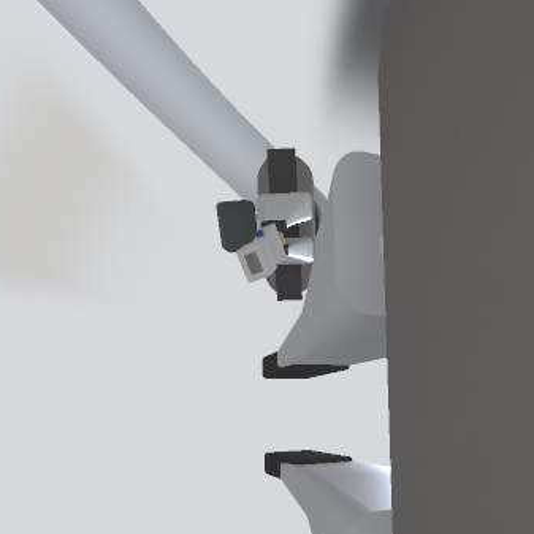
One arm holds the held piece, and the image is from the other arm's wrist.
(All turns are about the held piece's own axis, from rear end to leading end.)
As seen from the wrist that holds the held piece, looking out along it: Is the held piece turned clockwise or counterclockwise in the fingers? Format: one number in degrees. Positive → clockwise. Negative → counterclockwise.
17
